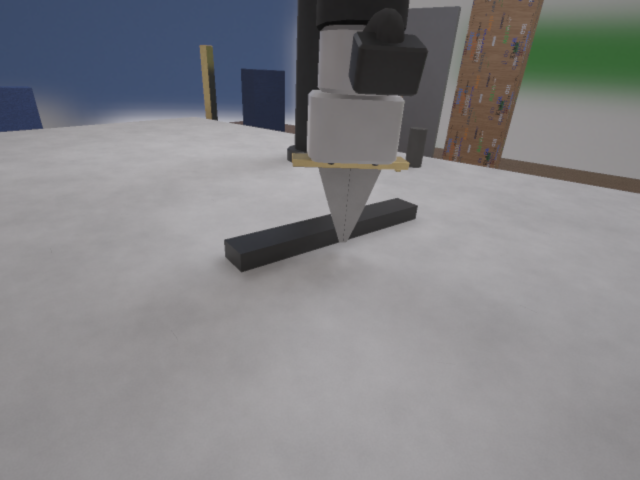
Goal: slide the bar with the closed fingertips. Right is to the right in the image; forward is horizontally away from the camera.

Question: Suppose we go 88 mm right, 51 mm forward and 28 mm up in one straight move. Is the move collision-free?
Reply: Yes
